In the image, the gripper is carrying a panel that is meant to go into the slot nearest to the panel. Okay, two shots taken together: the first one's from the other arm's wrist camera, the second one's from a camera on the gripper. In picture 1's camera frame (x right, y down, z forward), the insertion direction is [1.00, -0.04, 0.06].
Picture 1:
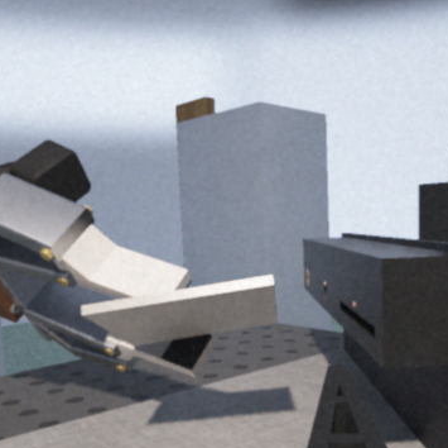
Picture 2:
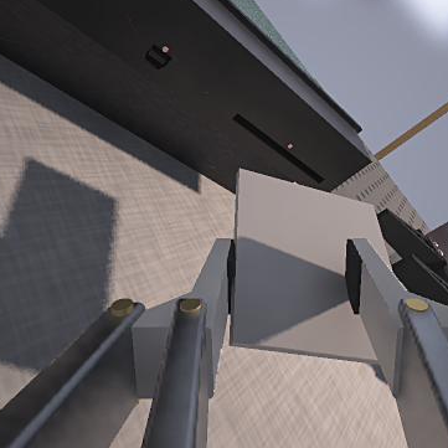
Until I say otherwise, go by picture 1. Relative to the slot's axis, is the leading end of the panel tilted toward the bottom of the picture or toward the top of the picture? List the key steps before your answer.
Leading end at (275, 302)
50 mm back along its center line: (146, 323)
If it were straight, that would be at (143, 308)
The difference has a component of 14.9 px toward the bottom of the picture
At about 2.64 px/mm, that's 14.9 / 2.64 = 5.6 mm
Its tail end leans asin(5.6 / 50) = 6° that way, so its leading end points toward the top of the picture
Final answer: Up

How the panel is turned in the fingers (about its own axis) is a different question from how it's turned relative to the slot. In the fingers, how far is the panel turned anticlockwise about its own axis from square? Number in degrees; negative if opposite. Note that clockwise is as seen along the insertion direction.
-23

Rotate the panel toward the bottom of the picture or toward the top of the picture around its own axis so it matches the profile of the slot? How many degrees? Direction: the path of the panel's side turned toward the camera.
23 degrees down

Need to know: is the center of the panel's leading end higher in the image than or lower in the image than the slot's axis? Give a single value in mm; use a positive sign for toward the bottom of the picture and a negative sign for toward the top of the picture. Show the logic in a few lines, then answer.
Leading end at (275, 302), slot at (354, 316)
Gap along the axis ≈ 30.8 mm
Pushed straight in, it lands at (354, 298)
Its miss has a component of 18.3 px toward the top of the picture
Scale that way ≈ 2.58 px/mm
Offset = 18.3 / 2.58 = 7.1 mm
Final answer: -7.1

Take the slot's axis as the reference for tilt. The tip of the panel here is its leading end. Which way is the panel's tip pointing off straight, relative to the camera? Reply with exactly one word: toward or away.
toward
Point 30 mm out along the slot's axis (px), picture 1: (278, 320)
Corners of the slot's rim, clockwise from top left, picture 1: (339, 300), (374, 327), (375, 339), (339, 309)
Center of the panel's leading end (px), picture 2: (308, 189)
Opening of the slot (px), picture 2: (282, 152)
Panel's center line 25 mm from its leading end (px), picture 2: (315, 242)
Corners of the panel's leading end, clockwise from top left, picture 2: (239, 167), (373, 204), (369, 208), (236, 173)
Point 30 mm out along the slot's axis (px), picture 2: (293, 197)
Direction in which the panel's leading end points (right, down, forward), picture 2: [-0.03, -0.70, 0.71]
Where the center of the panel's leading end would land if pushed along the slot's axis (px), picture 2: (294, 143)
